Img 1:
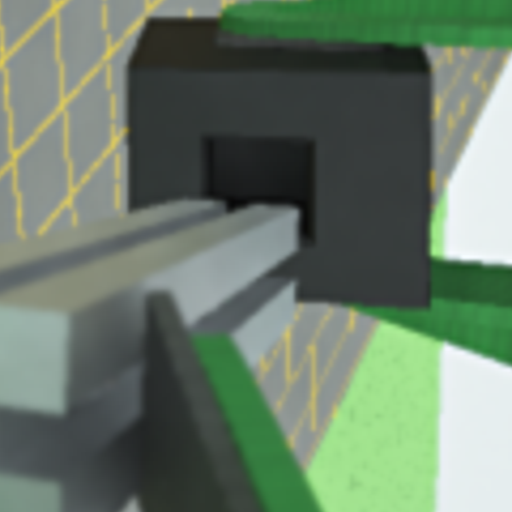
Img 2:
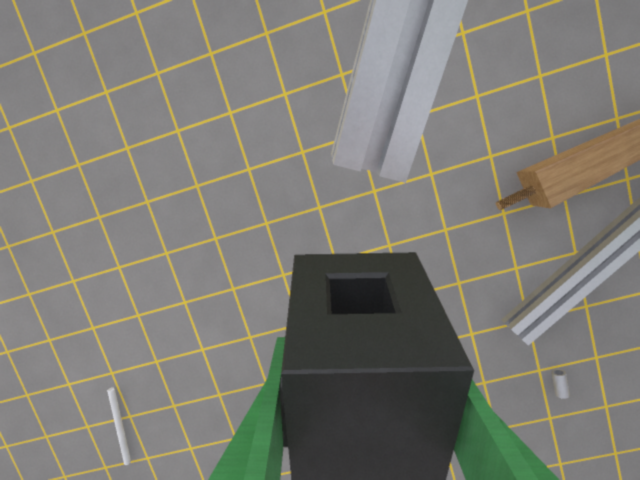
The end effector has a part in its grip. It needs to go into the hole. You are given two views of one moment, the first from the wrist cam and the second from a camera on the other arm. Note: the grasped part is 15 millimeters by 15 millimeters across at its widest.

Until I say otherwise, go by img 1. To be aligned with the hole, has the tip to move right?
Yes
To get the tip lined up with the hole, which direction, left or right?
Right
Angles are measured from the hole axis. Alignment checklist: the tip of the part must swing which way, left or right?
left
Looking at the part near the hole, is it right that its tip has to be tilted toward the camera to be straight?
Yes
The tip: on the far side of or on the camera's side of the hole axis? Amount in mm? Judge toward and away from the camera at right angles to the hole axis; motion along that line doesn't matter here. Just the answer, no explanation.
0.0 mm
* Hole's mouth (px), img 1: (257, 190)
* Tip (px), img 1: (238, 259)
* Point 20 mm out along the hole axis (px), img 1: (255, 232)
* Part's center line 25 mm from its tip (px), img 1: (210, 275)
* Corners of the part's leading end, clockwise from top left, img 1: (185, 199), (297, 208), (294, 321), (181, 308)
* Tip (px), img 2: (365, 167)
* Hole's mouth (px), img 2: (360, 291)
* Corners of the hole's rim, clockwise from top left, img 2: (329, 275), (385, 274), (396, 310), (331, 311)
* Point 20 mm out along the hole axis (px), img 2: (363, 220)
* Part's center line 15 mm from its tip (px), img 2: (386, 95)
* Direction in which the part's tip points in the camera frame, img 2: [-0.24, 0.90, 0.36]
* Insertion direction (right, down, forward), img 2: [0.02, 0.88, 0.47]
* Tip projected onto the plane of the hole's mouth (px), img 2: (360, 287)
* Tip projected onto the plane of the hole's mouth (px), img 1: (244, 188)
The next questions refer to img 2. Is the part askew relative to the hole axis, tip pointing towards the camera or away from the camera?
Towards
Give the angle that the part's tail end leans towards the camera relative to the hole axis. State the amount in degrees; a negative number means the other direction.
-8
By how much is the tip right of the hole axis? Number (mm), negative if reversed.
-0.1
